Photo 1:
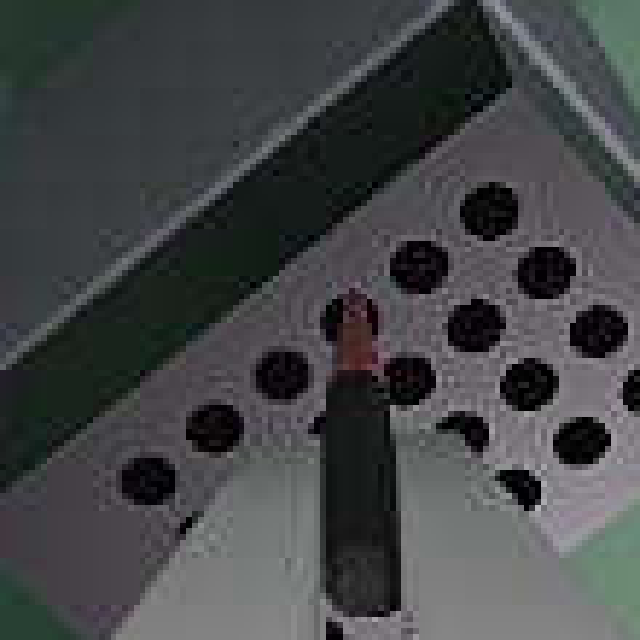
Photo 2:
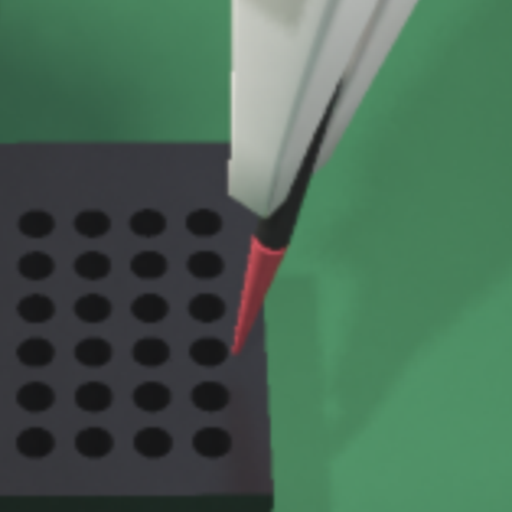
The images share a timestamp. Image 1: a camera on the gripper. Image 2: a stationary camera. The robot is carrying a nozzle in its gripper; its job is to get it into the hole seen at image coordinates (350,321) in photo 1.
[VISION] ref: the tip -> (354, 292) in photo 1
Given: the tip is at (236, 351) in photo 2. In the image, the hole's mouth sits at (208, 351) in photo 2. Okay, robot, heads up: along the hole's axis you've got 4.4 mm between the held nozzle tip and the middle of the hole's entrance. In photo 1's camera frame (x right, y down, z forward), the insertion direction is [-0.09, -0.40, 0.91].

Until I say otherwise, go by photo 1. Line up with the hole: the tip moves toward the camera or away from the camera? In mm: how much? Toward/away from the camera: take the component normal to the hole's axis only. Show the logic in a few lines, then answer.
Photo 1: tip at (354, 292), hole at (350, 321)
Photo 2: tip at (236, 351), hole at (208, 351)
Let g be the gap along the axis, d the offset away from photo 1's camera, and s the offset to the right in photo 1
s ≈ 1.0 mm
In photo 1 it looks -2.8 mm out along the axis: 0.47 g + 0.88 d = -2.8
In photo 2 it looks 4.5 mm across the axis (right is positive): -0.9 d - 0.44 s = 4.5
Solving: g = 4.3 mm, d = -5.5 mm
Answer: Away, 5.5 mm
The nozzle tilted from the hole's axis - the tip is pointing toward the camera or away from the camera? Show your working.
Tip at (354, 292)
50 mm back along its center line: (359, 487)
If it were straight, that would be at (410, 566)
The difference has a component of 82.4 px toward the camera
At about 10.47 px/mm, that's 82.4 / 10.47 = 7.9 mm
Its back end leans asin(7.9 / 50) = 9° that way, so its tip points away from the camera
Answer: Away
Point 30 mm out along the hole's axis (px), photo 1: (379, 470)
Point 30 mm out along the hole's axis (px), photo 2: (212, 231)
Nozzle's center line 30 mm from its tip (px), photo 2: (272, 235)
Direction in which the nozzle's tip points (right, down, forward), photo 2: [-0.12, 0.65, 0.75]
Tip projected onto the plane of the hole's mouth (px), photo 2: (235, 368)
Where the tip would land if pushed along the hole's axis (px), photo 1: (350, 274)
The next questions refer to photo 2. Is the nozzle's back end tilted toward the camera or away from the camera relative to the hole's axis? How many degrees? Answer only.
Toward, 1°
